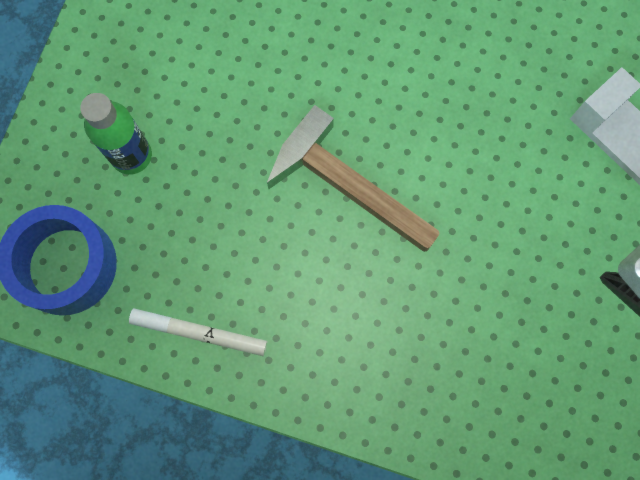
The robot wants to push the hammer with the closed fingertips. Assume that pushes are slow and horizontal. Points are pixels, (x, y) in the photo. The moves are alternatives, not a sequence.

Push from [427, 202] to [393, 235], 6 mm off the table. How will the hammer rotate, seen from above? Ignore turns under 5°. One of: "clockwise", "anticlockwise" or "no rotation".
clockwise

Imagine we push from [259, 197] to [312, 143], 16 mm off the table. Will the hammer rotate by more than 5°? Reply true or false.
false

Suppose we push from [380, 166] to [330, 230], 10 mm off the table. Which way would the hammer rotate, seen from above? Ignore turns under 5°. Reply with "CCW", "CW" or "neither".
CW

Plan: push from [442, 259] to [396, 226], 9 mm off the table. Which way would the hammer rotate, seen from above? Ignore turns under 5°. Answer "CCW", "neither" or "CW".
neither

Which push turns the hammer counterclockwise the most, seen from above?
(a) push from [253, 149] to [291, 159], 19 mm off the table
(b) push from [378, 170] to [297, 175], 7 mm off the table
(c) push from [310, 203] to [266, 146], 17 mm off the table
(a)
